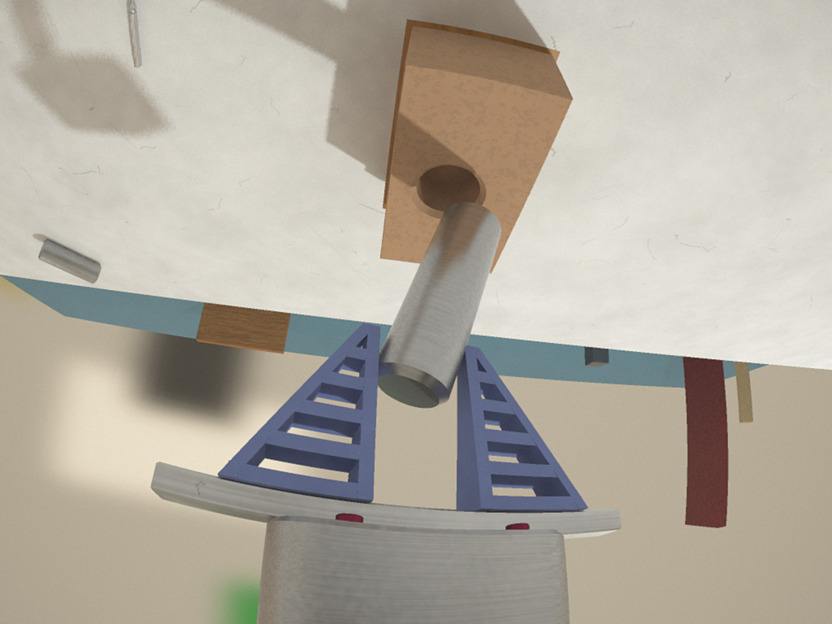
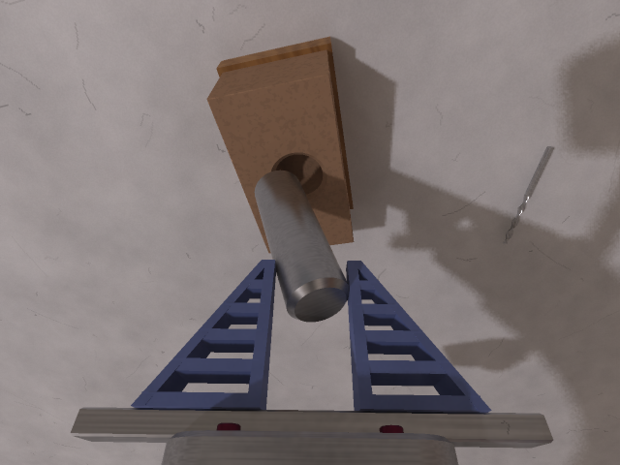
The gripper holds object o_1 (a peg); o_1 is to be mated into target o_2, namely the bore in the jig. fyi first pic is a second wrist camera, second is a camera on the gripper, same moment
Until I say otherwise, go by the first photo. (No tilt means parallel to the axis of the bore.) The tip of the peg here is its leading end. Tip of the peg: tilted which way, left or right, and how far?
15.2° to the right
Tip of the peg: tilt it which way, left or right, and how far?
15.2° to the left
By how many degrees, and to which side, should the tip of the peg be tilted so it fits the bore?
15.2° to the left
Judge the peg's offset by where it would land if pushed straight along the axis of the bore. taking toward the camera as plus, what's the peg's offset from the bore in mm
-5 mm
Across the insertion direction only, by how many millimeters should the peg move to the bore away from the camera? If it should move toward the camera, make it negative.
-5 mm
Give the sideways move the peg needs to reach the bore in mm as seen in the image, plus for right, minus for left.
-8 mm
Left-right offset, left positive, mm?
-8 mm
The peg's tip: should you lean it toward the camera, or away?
toward
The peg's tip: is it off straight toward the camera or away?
Away, by 6.2°.
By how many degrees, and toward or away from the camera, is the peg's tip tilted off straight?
6.2 degrees, away from the camera.
